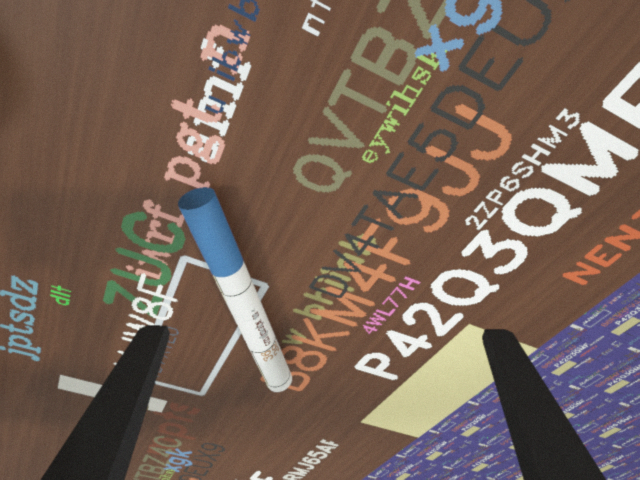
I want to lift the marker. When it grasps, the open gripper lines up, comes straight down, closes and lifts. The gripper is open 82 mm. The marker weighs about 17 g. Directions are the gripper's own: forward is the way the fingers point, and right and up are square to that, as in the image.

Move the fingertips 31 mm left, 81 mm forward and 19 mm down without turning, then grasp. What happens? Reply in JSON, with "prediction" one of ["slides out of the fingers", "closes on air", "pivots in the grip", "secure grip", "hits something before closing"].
{"prediction": "secure grip"}

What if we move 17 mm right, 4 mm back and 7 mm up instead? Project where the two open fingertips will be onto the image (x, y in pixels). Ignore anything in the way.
[227, 324] and [565, 327]

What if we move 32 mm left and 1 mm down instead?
[50, 331] and [360, 334]
